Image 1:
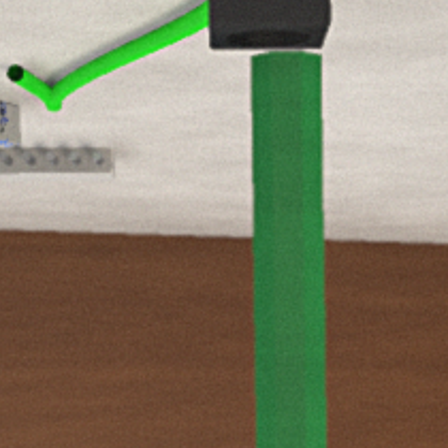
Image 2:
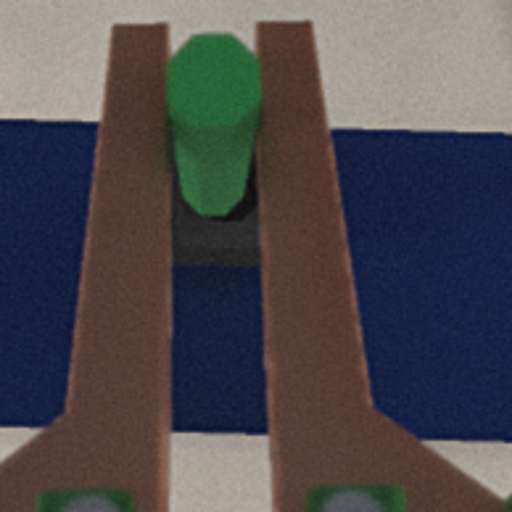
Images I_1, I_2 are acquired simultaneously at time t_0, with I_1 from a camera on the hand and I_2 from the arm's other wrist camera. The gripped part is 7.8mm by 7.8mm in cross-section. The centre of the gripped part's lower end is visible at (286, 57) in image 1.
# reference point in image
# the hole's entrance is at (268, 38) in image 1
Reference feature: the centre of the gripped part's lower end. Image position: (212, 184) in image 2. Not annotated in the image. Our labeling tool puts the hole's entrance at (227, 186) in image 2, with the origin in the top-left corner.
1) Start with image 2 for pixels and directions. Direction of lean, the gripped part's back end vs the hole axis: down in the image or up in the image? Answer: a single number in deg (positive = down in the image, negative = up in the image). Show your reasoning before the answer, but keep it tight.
Tip at (212, 184)
50 mm back along its center line: (213, 133)
If it were straight, that would be at (211, 132)
The difference has a component of 0.8 px down in the image
At about 9.82 px/mm, that's 0.8 / 9.82 = 0.1 mm
Its back end leans asin(0.1 / 50) = 0° that way
Answer: 0
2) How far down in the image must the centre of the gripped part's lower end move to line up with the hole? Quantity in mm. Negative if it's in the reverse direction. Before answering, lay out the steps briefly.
Tip at (212, 184), hole at (227, 186)
Gap along the axis ≈ 2.1 mm
Pushed straight in, it lands at (213, 185)
Its miss has a component of 0.3 px up in the image
Scale that way ≈ 7.72 px/mm
Offset = 0.3 / 7.72 = 0.0 mm
Answer: 0.0
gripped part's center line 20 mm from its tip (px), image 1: (288, 239)
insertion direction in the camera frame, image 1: [-0.02, -1.00, -0.07]
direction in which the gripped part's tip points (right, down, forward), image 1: [-0.01, -1.00, -0.07]
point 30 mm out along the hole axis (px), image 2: (229, 158)
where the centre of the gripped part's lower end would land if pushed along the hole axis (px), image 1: (285, 38)
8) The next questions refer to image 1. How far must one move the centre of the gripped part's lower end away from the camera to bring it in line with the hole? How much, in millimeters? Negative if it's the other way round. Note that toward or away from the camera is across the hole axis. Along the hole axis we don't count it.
-0.1
